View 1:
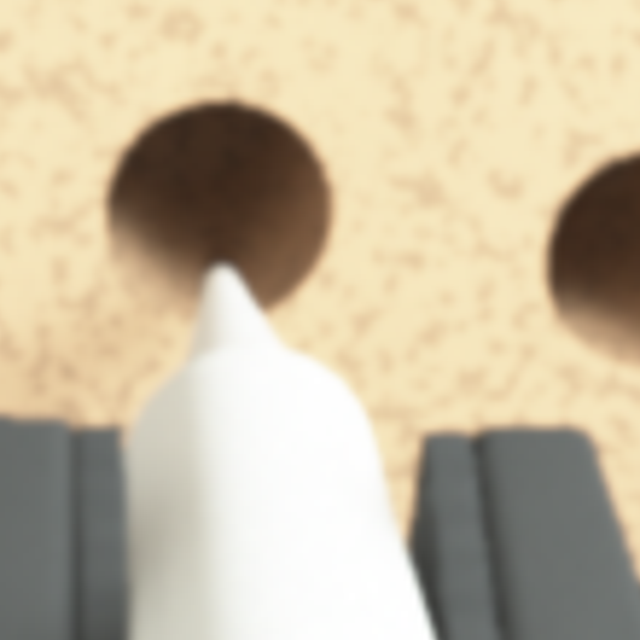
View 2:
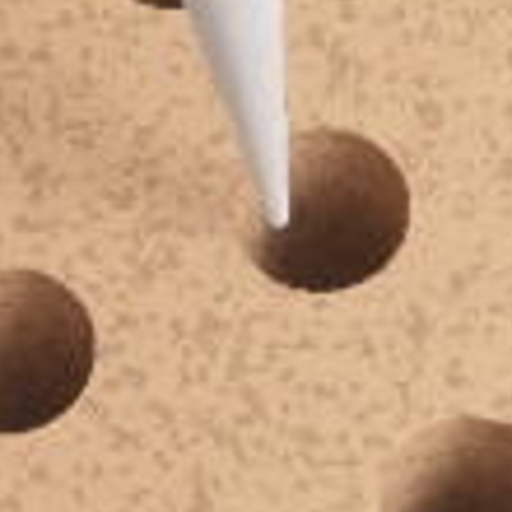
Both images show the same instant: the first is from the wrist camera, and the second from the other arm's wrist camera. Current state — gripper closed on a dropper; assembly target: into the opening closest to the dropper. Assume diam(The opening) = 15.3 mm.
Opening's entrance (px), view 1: [218, 211]
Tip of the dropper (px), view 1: [221, 282]
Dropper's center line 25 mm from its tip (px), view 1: [233, 367]
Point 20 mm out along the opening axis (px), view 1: [240, 279]
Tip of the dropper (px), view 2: [277, 216]
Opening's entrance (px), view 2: [321, 209]
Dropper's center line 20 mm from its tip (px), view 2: [252, 92]
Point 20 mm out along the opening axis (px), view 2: [300, 96]
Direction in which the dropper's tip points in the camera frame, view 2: [0.01, 0.26, 0.96]
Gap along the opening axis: 3.2 mm
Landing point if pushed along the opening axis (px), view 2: [281, 233]
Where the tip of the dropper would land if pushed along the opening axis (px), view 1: [217, 271]
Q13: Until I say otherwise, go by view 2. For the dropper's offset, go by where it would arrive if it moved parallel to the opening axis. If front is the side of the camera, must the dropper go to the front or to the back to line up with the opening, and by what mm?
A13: To the back, 1.4 mm.
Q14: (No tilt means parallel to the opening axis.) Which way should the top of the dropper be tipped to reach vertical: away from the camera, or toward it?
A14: toward
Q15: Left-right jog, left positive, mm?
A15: -3.8 mm
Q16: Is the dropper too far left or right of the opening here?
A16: left
